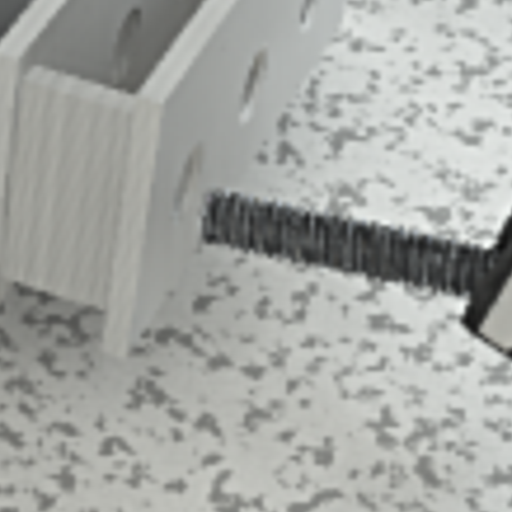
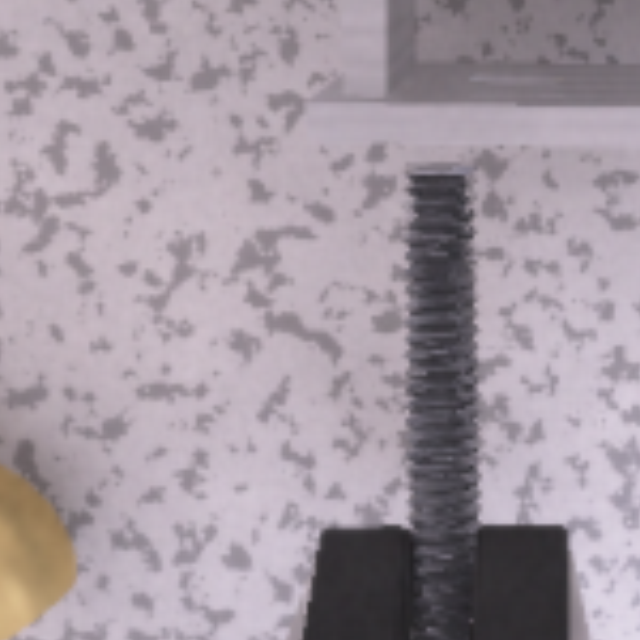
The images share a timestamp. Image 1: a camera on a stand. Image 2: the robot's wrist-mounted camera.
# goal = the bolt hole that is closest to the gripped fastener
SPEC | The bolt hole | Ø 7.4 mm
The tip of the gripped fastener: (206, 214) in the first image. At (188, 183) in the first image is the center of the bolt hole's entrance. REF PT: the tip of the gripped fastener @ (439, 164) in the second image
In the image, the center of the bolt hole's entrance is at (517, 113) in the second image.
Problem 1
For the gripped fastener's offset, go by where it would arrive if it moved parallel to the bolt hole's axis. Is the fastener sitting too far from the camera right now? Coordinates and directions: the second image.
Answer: No
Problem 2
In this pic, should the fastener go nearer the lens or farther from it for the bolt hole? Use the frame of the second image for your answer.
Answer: Farther
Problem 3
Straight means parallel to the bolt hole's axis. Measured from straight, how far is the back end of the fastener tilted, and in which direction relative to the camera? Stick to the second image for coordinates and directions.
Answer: 5°, toward the camera
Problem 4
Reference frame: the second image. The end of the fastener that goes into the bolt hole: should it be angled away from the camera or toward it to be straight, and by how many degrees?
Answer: Toward the camera, 5°
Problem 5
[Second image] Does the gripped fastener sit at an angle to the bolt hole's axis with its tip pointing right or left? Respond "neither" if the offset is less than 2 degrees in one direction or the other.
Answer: neither
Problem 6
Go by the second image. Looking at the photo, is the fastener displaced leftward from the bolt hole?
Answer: Yes
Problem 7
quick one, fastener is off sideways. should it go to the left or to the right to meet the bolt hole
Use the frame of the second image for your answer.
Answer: to the right
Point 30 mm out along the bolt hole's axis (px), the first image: (473, 272)
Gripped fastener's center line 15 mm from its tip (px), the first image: (352, 246)
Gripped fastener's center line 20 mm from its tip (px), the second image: (443, 423)
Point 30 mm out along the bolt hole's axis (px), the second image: (513, 486)
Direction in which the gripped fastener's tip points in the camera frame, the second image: [0.00, -0.99, -0.10]
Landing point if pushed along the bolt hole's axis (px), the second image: (439, 114)
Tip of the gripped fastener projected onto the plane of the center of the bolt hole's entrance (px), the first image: (170, 202)
